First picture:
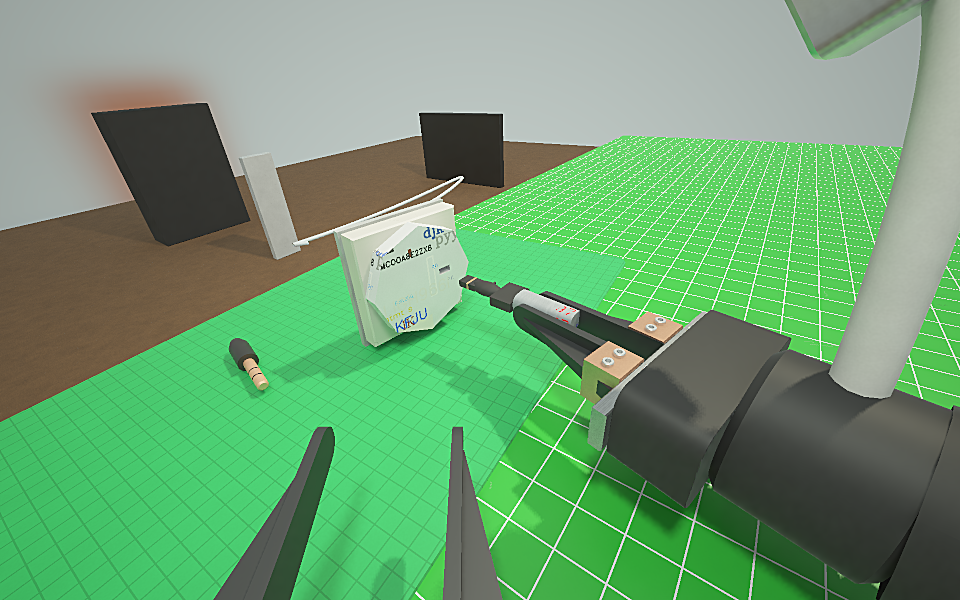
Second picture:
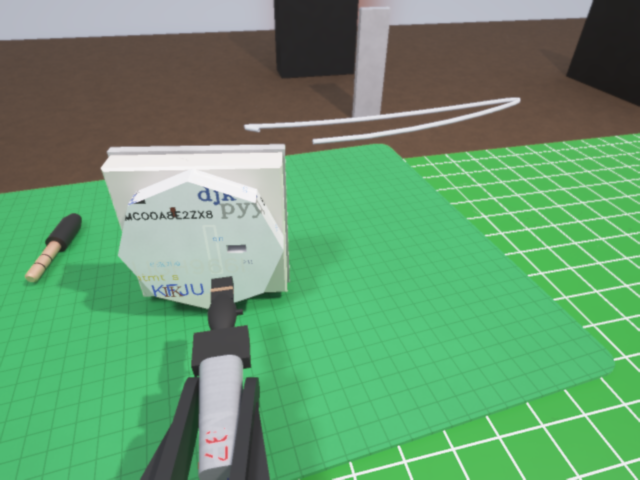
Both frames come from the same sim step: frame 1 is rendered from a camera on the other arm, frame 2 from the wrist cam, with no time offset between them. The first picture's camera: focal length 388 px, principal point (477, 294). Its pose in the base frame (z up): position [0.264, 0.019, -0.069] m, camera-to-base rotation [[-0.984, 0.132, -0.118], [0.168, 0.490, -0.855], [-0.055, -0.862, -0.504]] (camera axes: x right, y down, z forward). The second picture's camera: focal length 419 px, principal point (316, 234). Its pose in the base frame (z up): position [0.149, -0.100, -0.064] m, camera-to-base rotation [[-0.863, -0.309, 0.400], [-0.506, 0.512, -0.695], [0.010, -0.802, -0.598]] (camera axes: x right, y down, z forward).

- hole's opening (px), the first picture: (444, 269)
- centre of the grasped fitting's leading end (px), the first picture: (463, 280)
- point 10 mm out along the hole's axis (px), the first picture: (454, 274)
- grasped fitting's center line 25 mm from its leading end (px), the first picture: (496, 292)
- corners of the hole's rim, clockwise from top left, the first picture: (439, 269), (449, 264), (450, 270), (439, 275)
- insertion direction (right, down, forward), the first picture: [-0.69, -0.33, 0.64]
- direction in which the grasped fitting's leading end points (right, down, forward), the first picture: [-0.76, -0.29, 0.58]
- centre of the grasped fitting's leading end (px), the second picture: (222, 280)
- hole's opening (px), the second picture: (236, 248)
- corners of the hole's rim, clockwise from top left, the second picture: (226, 245), (246, 244), (246, 252), (227, 252)
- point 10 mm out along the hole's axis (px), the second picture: (234, 263)
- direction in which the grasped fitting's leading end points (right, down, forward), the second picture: [-0.17, -0.59, 0.79]
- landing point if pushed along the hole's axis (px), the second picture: (228, 246)
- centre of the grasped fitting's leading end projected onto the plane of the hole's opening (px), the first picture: (440, 269)
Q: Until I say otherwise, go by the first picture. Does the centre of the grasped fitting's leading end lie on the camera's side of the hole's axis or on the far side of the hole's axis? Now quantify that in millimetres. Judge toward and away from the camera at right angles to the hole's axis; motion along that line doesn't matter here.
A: 3.6 mm to the camera's side
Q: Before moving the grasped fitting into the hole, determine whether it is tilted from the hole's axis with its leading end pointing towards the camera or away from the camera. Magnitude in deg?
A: 5° towards
